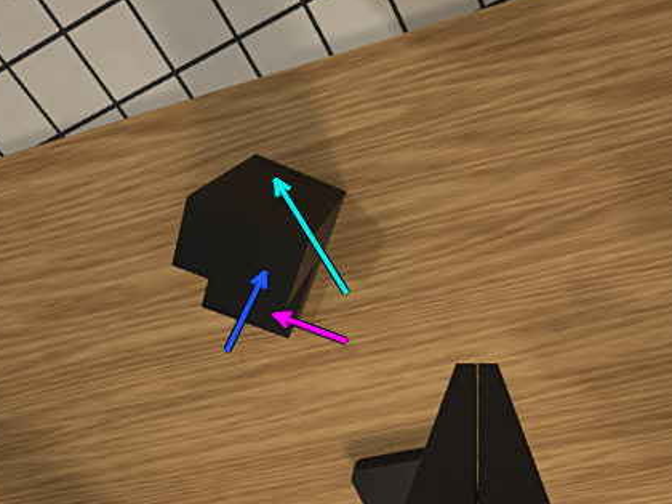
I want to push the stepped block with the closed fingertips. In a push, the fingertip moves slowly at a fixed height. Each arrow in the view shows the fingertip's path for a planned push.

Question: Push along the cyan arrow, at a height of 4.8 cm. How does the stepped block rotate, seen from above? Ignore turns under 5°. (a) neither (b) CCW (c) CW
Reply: b
